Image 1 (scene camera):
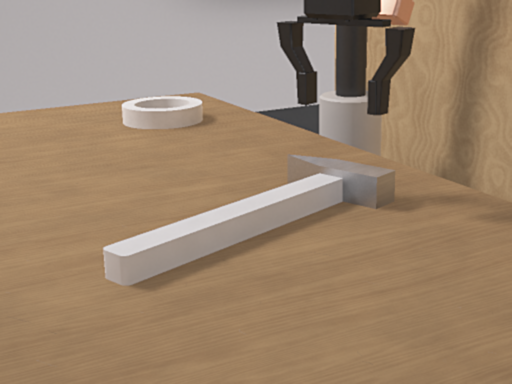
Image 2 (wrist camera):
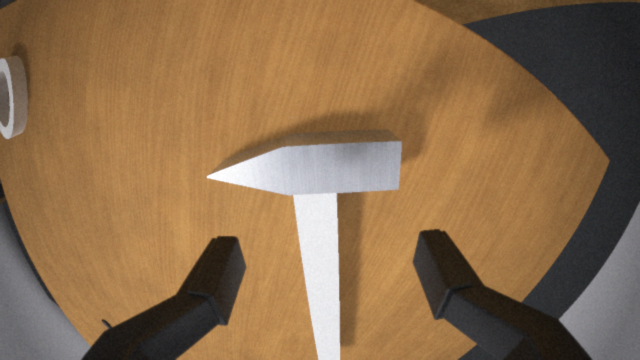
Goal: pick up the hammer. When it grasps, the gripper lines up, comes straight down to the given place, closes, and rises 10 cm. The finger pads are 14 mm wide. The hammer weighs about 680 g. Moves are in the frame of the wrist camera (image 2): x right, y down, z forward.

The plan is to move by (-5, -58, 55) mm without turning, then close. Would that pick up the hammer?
No.

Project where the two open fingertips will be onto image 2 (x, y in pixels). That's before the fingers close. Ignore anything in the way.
(262, 131) and (373, 127)

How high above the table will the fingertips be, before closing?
10 mm
